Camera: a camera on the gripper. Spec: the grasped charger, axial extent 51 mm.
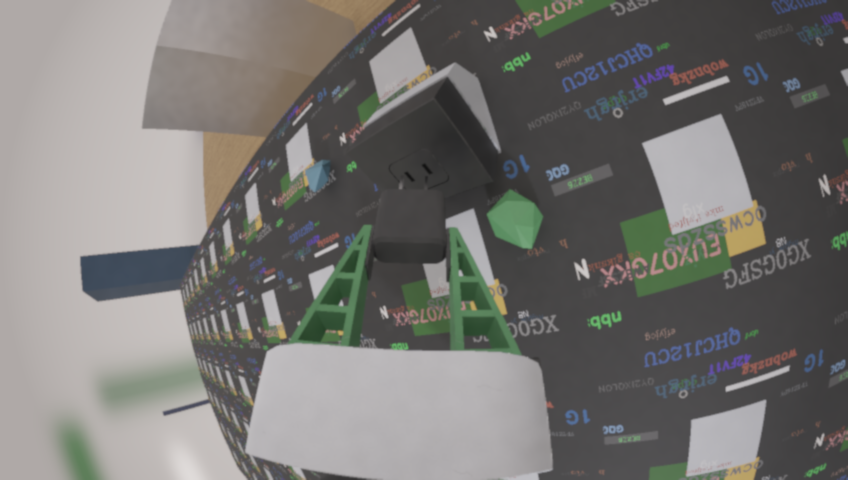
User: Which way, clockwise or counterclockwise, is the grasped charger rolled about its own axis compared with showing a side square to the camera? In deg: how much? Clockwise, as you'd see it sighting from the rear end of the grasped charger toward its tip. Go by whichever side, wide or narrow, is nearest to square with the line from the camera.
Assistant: counterclockwise, 4°

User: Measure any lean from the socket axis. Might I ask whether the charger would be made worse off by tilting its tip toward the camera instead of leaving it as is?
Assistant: No

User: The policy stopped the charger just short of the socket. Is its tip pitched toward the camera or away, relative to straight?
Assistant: Its tip is pitched away from the camera.

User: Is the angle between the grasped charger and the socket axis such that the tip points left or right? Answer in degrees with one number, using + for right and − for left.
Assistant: -12

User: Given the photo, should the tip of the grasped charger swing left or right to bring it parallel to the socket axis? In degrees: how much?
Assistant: right, 12°

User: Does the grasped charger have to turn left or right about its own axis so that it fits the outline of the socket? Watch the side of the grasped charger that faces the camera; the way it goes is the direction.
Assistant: left

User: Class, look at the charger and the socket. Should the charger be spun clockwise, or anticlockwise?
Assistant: anticlockwise
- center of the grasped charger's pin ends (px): [414, 179]
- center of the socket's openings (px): [418, 172]
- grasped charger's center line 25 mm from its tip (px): [412, 210]
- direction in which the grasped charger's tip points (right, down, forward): [0.02, -0.73, 0.68]
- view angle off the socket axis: 42°
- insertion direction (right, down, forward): [0.27, -0.76, 0.59]
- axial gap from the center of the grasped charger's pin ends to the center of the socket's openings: 7 mm
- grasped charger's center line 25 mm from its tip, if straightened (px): [399, 212]
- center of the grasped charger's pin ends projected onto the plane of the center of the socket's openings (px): [417, 172]
